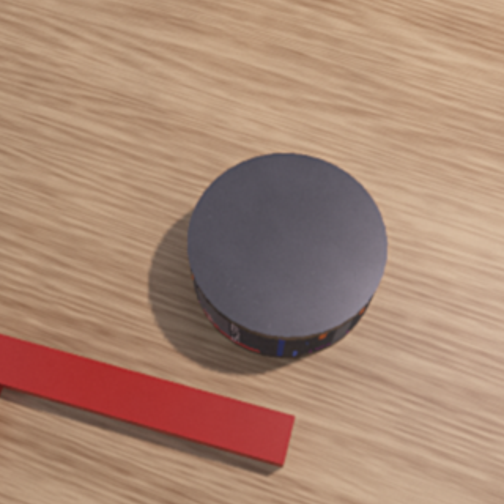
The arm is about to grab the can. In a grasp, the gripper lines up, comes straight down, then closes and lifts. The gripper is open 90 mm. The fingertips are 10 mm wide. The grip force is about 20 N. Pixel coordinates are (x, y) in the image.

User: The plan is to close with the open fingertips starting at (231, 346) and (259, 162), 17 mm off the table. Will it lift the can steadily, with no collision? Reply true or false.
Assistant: true
